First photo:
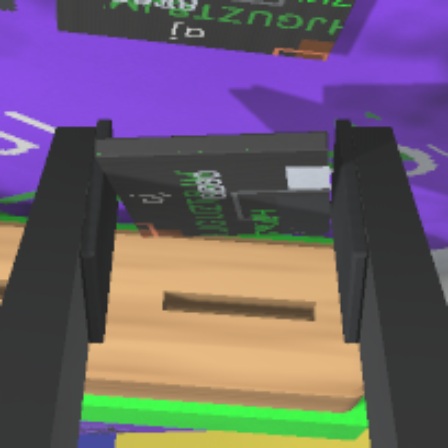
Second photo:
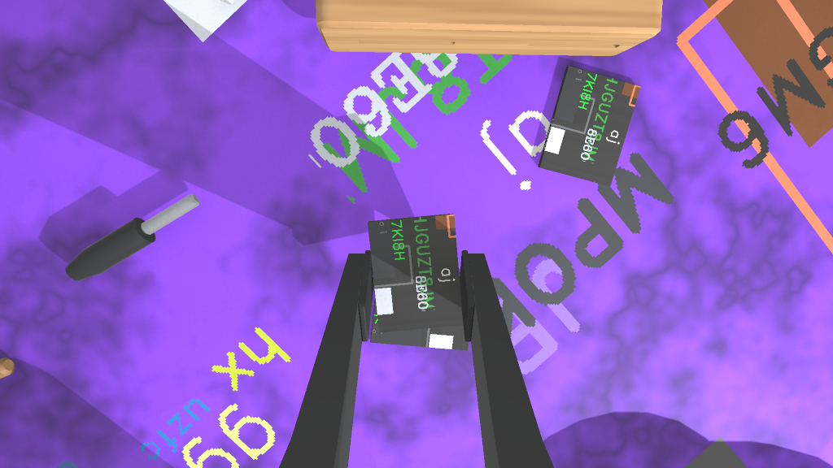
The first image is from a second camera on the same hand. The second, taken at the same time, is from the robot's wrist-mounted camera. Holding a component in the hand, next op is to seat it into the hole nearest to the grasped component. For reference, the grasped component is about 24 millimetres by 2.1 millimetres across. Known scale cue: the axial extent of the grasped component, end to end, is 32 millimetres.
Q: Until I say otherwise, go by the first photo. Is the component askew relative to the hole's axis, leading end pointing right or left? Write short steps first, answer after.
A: Leading end at [236, 227]
30 mm back along its center line: [212, 150]
If it were straight, that would be at [238, 149]
The difference has a component of 26.3 px left
At about 9.61 px/mm, that's 26.3 / 9.61 = 2.7 mm
Its rear end leans asin(2.7 / 30) = 5° that way, so its leading end points right
Final answer: Right
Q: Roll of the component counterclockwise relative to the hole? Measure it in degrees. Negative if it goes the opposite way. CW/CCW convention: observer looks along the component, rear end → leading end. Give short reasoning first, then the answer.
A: Across its leading end, its midline runs from [143, 230] to [330, 225]
Matched to the hole, that would run from [143, 223] to [330, 232]
So it's rolled about 4° counterclockwise
Final answer: 4
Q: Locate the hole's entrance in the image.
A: [239, 306]
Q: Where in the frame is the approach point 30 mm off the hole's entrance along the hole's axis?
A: [241, 261]
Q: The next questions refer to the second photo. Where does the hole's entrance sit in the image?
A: [407, 42]
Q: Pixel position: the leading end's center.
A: [410, 217]
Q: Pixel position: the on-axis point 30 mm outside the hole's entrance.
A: [407, 157]
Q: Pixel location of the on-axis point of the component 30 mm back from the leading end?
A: [420, 321]
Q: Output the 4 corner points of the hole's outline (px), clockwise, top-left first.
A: [358, 40], [455, 41], [453, 45], [359, 43]
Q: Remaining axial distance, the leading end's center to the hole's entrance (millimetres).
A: 46.4 mm
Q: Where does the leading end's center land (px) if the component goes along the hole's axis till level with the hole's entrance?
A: [410, 42]
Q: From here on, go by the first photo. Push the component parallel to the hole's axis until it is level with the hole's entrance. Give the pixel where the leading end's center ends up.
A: [233, 304]
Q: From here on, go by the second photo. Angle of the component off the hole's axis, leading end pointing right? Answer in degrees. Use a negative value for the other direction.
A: -5
